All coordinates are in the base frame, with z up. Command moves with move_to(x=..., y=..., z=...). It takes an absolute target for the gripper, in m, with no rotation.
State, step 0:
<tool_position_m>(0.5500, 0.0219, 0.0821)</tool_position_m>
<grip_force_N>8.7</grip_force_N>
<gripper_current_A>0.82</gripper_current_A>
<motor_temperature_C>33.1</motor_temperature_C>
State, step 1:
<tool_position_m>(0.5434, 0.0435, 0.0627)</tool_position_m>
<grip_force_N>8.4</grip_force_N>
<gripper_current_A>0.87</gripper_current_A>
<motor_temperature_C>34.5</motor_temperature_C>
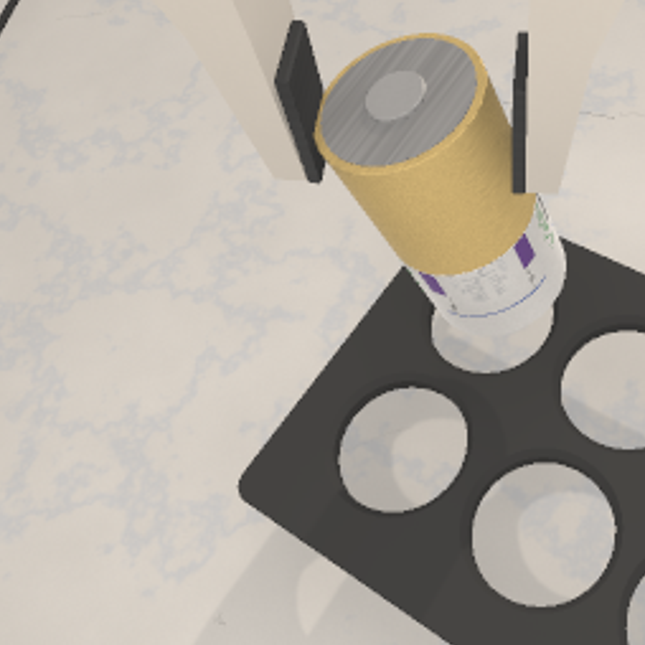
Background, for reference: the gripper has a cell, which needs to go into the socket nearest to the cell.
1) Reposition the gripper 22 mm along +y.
move_to(x=0.5434, y=0.0655, z=0.0627)
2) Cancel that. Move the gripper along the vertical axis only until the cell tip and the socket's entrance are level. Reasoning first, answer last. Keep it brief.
Now at (0.5434, 0.0435, 0.0627)
Move by (0.0000, 0.0000, -0.0219)
x: 0.5434 + 0.0000 = 0.5434
y: 0.0435 + 0.0000 = 0.0435
z: 0.0627 - 0.0219 = 0.0408
=> move_to(x=0.5434, y=0.0435, z=0.0408)
